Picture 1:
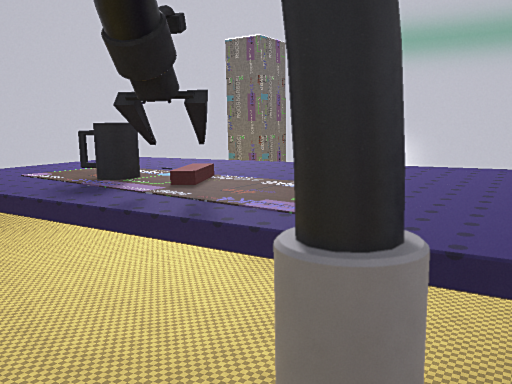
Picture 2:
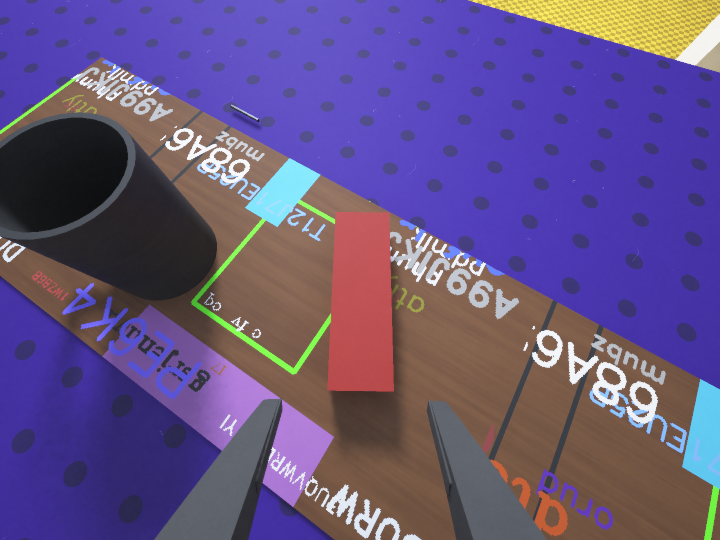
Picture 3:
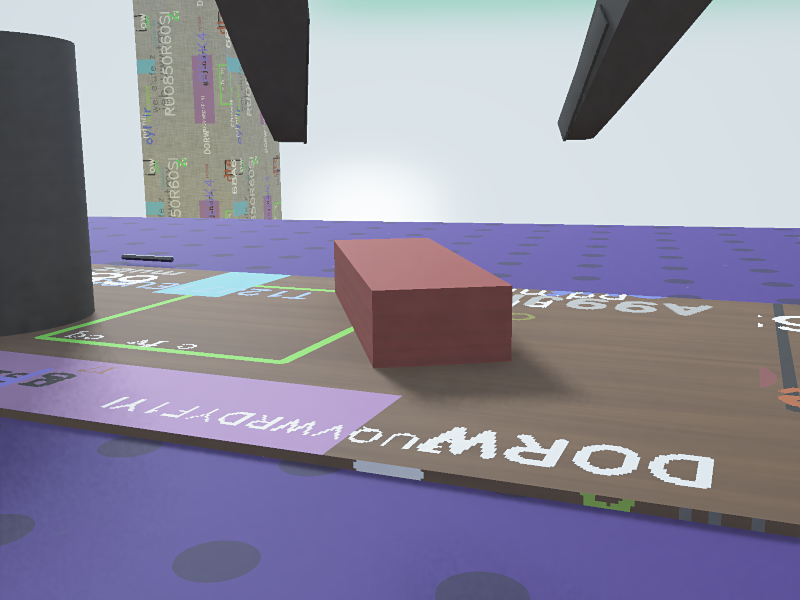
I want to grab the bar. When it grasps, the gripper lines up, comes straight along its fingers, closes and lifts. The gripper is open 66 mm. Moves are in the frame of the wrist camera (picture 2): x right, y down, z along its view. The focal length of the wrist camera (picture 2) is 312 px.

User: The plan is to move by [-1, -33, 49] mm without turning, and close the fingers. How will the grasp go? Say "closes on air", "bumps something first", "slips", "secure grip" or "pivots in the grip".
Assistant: closes on air
